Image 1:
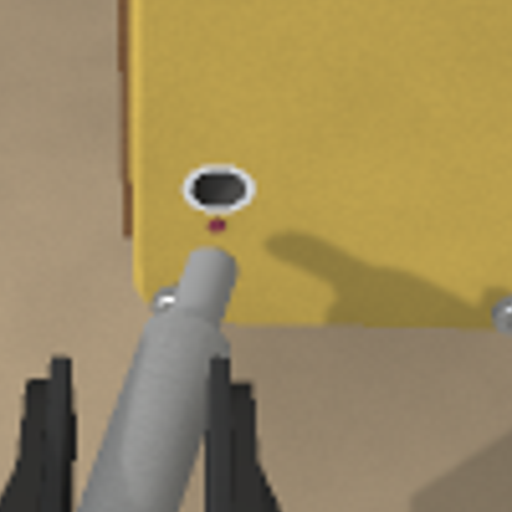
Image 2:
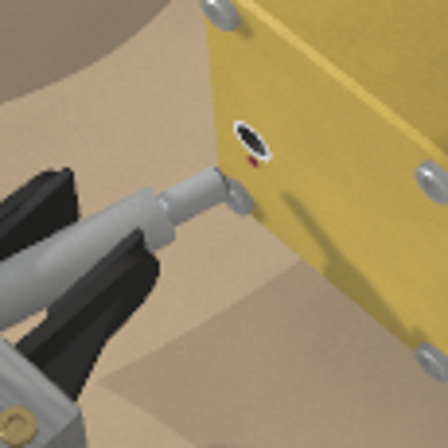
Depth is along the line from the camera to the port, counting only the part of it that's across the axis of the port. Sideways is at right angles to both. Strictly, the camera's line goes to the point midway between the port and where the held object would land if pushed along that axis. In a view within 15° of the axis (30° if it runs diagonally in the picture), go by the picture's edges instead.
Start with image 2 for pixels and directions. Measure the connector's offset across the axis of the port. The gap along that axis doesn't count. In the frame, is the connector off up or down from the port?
down

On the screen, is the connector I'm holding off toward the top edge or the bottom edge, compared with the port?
bottom

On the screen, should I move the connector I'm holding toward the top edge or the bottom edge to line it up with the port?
top

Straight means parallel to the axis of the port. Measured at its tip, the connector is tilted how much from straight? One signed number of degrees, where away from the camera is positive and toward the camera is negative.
-7°

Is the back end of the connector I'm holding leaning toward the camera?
No.

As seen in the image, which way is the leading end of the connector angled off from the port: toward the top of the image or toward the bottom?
bottom

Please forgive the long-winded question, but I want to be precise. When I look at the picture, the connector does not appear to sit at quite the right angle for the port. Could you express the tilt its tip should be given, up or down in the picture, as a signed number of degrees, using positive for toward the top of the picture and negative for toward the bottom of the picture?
+14°

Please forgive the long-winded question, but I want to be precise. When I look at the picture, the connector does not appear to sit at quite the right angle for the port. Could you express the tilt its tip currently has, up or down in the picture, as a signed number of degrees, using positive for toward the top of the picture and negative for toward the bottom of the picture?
-14°

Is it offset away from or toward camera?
Away

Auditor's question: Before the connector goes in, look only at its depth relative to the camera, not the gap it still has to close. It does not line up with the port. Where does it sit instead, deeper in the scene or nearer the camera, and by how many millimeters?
Deeper in the scene, 4 mm

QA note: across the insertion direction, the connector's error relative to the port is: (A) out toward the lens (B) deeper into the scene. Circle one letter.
B
